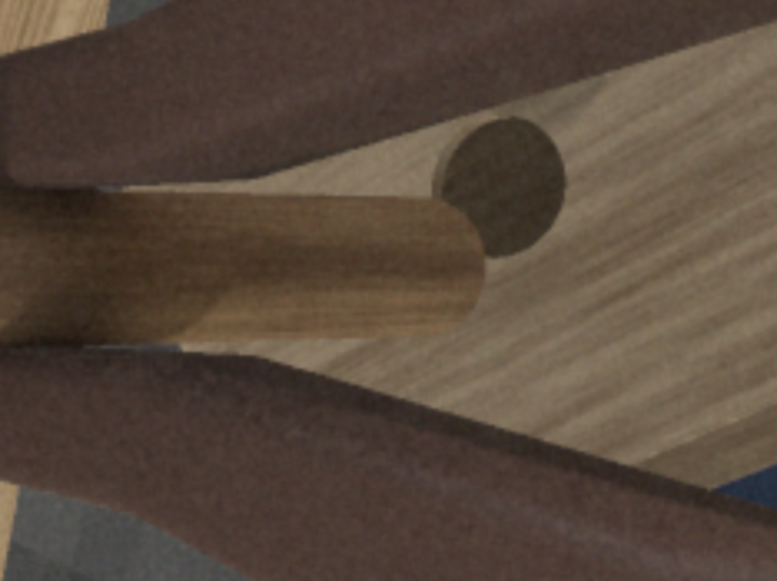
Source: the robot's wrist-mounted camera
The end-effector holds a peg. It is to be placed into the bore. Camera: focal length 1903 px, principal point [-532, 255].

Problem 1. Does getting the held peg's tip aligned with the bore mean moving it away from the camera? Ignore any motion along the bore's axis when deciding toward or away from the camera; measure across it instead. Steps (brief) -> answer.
Tip at [421, 266], bore at [496, 186]
Gap along the axis ≈ 13.2 mm
Pushed straight in, it lands at [514, 273]
Its miss has a component of 28.7 px towards the camera
Scale that way ≈ 9.97 px/mm
Offset = 28.7 / 9.97 = 2.9 mm
Answer: Yes
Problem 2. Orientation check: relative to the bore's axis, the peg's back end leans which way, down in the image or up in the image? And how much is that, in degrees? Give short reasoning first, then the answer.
Tip at [421, 266]
30 mm back along its center line: [182, 267]
If it were straight, that would be at [182, 248]
The difference has a component of 18.7 px down in the image
At about 12.03 px/mm, that's 18.7 / 12.03 = 1.6 mm
Its back end leans asin(1.6 / 30) = 3° that way, so its tip points up in the image
Answer: 3° down
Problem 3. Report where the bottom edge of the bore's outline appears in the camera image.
[487, 258]
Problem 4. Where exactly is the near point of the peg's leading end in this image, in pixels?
[485, 274]
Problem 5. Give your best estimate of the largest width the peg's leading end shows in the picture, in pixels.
139
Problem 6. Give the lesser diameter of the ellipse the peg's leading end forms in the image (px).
124
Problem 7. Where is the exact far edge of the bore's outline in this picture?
[431, 182]
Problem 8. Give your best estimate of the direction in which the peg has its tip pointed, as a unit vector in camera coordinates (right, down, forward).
[0.89, 0.00, 0.46]
